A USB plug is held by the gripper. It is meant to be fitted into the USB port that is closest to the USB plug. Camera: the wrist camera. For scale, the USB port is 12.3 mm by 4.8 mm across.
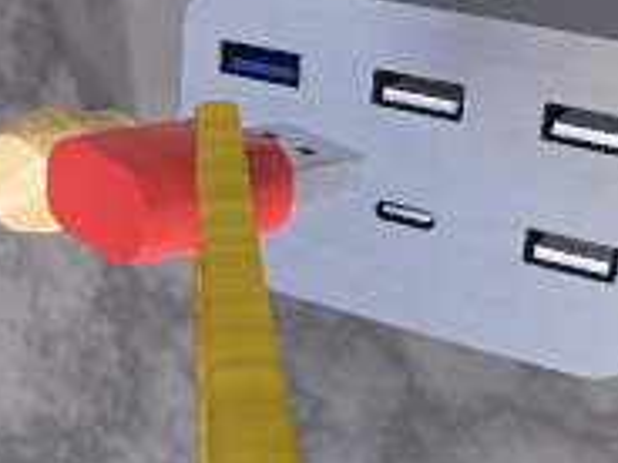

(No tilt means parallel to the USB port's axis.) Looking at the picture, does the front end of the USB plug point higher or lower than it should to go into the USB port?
lower

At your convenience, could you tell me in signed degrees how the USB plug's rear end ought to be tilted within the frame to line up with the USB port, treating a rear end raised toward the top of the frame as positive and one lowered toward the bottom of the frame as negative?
-5°

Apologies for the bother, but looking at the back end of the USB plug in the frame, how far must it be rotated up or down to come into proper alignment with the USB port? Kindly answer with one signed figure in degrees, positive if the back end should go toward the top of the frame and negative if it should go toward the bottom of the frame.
-5°

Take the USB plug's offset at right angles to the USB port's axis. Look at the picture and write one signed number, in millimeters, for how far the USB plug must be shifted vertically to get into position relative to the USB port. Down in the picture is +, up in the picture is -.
-1.5 mm

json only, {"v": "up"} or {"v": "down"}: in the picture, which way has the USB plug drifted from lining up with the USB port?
{"v": "down"}

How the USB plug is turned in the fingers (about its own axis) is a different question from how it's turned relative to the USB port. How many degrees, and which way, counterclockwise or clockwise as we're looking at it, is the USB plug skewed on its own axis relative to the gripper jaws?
7 degrees counterclockwise

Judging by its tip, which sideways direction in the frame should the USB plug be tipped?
Left

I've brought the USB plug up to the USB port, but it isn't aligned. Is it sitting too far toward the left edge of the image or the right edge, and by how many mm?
The left edge, 1.7 mm
